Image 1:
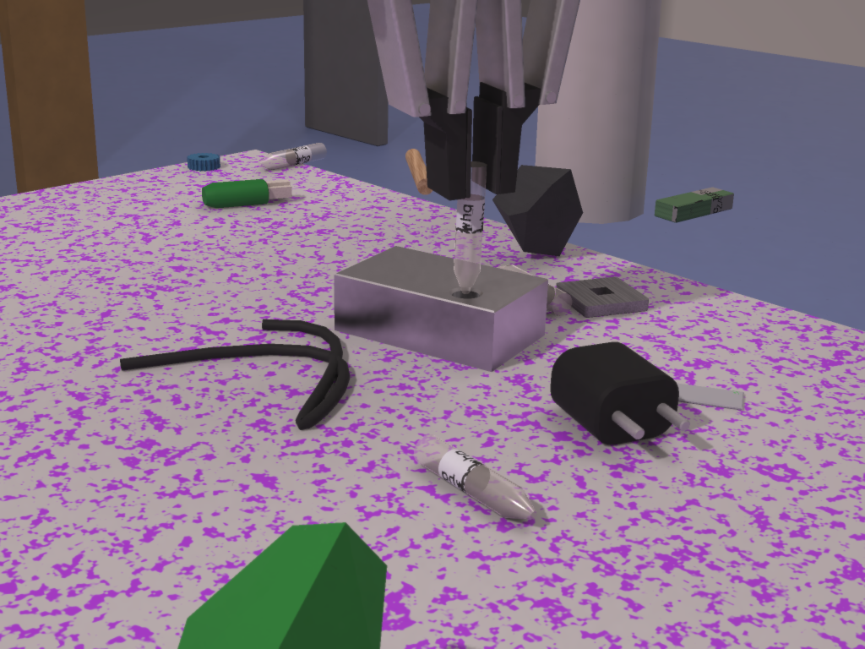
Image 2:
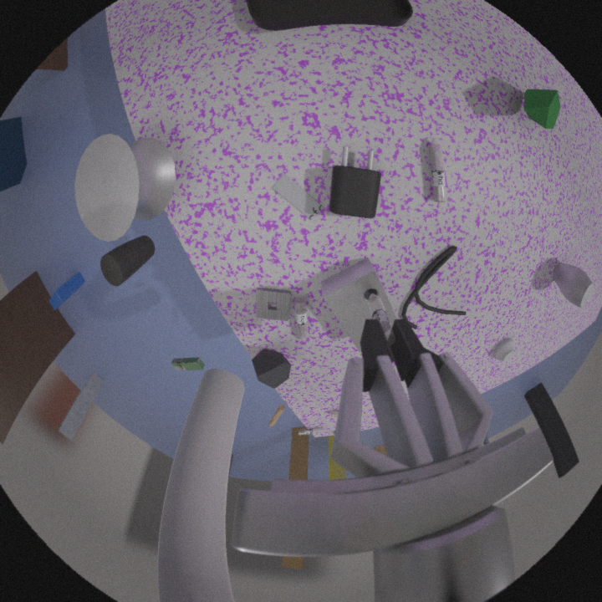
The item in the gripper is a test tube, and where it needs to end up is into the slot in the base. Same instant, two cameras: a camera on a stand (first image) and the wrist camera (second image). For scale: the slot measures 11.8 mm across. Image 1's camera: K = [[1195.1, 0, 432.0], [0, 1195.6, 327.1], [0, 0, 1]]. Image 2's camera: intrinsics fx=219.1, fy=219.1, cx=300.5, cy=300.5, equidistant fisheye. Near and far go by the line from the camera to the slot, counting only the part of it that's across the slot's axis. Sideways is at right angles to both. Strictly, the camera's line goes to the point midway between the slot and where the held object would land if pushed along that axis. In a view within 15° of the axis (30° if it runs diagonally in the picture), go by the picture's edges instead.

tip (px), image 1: (465, 293)
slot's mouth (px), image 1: (466, 292)
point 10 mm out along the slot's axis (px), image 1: (466, 270)
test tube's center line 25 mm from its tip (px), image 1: (469, 236)
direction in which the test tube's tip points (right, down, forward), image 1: [-0.05, 0.94, 0.35]
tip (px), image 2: (372, 294)
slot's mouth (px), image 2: (371, 295)
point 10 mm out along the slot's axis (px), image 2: (374, 302)
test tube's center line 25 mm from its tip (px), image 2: (378, 312)
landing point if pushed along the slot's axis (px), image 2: (372, 294)
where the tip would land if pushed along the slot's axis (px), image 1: (465, 293)

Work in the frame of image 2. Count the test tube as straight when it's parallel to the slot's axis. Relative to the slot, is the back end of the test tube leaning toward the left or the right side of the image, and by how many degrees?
Toward the left side, 2.0 degrees

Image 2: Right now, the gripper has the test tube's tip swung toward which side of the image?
Right

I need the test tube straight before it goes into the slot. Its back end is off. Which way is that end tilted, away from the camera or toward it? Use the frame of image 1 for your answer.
Away from the camera.

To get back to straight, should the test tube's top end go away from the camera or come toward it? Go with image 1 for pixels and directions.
Toward
